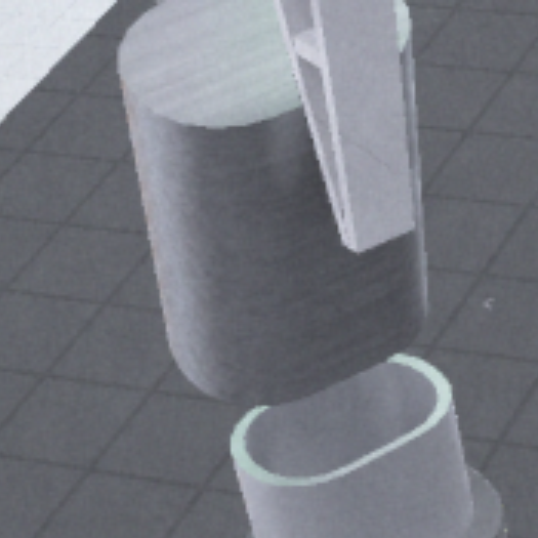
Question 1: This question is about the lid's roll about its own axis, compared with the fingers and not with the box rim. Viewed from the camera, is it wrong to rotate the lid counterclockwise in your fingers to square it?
Yes
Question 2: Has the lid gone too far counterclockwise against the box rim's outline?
No
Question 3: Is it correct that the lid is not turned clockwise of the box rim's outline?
No
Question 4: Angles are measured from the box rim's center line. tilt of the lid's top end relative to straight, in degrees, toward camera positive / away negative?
+11°
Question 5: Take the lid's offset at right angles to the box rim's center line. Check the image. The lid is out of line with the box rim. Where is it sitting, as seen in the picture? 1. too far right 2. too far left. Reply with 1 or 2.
2
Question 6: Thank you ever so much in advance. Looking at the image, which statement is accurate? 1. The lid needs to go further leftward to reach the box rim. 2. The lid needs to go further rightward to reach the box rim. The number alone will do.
2
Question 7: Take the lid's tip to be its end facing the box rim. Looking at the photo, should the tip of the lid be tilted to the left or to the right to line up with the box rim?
To the right.
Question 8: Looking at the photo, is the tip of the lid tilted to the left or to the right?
To the left.
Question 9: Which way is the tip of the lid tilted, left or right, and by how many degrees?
Left, 5 degrees
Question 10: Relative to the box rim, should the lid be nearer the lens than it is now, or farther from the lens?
Nearer
